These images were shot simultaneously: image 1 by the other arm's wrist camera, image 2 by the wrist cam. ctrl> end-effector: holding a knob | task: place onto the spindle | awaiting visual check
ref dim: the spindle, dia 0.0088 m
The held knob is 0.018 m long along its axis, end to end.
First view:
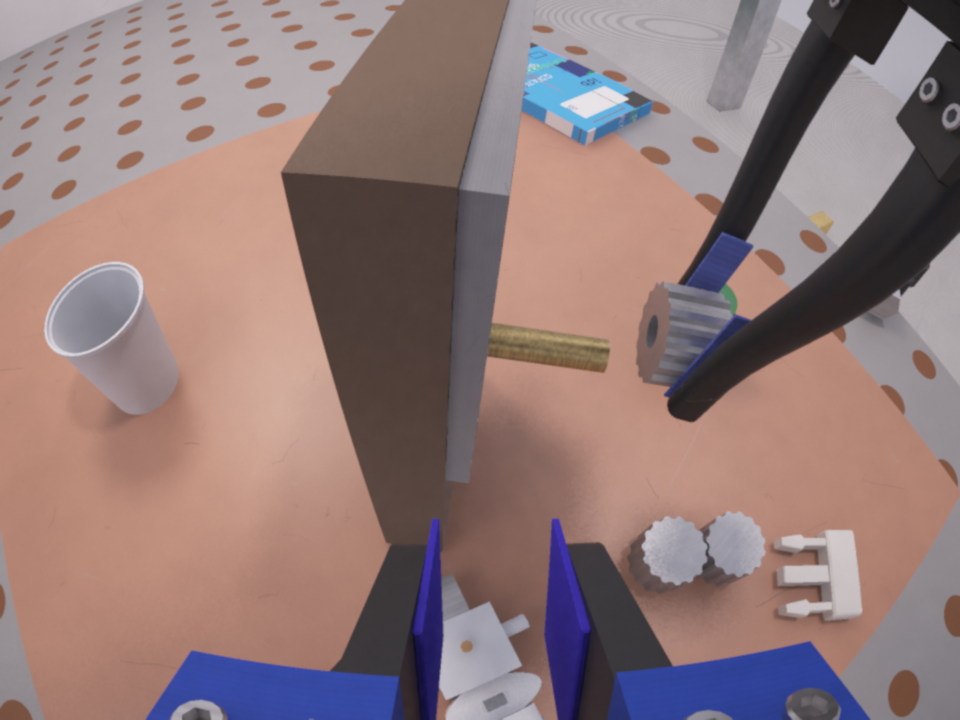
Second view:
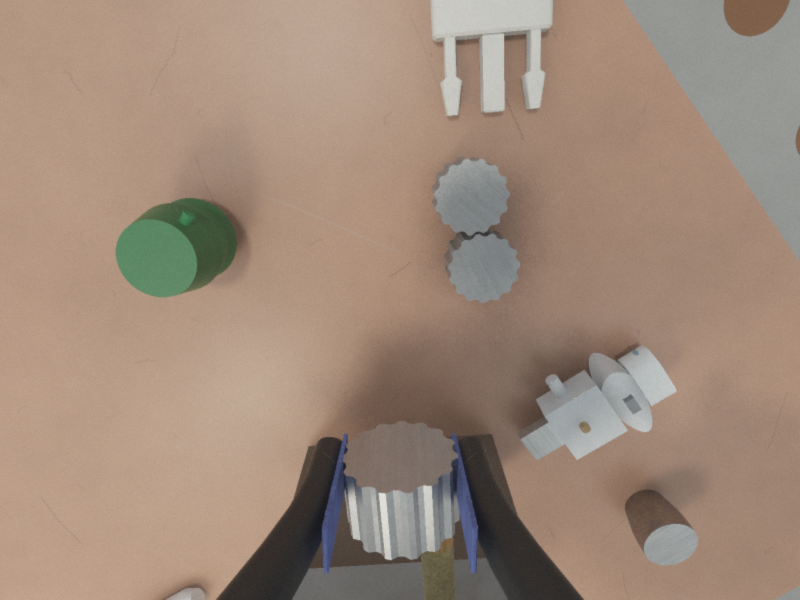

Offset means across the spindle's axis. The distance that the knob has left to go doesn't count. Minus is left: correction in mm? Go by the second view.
7.8 mm

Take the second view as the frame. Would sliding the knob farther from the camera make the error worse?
No

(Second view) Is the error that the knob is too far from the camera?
No
